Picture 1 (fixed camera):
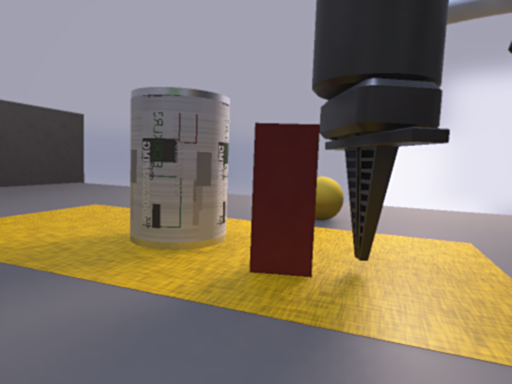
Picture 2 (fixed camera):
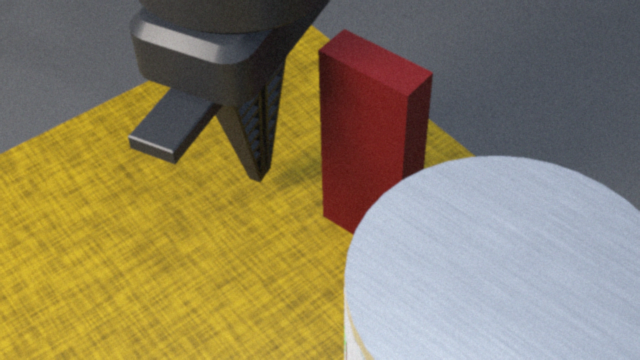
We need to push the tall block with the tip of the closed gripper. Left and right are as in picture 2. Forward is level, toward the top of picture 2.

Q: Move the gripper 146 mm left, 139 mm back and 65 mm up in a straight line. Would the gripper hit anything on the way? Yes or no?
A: No
